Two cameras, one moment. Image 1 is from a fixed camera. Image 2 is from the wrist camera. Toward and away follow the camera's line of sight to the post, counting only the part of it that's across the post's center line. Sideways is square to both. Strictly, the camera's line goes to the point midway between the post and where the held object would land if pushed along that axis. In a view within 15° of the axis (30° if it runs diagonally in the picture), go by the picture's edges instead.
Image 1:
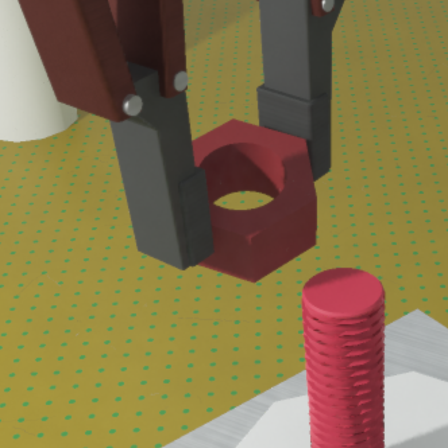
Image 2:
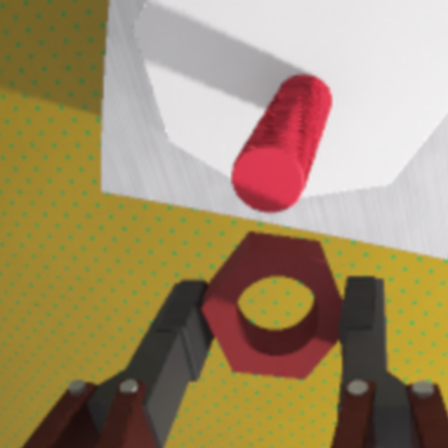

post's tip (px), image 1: [342, 289]
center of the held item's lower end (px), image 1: [245, 223]
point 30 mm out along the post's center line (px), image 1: [340, 197]
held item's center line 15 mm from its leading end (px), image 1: [242, 188]
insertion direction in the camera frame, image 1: [0.04, 0.79, 0.61]
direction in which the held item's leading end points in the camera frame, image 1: [-0.01, 0.57, 0.82]
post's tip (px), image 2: [267, 180]
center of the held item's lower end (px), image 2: [275, 293]
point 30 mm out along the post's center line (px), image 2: [246, 227]
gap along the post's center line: 10 mm
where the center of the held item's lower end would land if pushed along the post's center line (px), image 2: [280, 276]
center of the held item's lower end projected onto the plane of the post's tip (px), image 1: [248, 251]
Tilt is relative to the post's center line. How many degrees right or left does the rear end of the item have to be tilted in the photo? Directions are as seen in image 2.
6.1° left.
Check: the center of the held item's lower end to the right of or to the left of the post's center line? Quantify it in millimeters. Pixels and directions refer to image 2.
right, 14 mm
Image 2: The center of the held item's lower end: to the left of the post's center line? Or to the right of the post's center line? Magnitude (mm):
right, 14 mm
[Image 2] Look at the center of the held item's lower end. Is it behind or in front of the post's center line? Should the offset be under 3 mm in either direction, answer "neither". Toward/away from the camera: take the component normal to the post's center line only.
behind
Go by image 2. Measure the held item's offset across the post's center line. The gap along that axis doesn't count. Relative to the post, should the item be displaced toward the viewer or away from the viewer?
Toward the viewer
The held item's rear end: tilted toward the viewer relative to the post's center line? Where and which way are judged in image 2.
yes
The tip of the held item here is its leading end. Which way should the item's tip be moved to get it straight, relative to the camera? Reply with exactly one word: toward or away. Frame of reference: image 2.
toward
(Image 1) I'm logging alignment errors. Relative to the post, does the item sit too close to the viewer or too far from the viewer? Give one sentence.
It sits too far from the viewer.
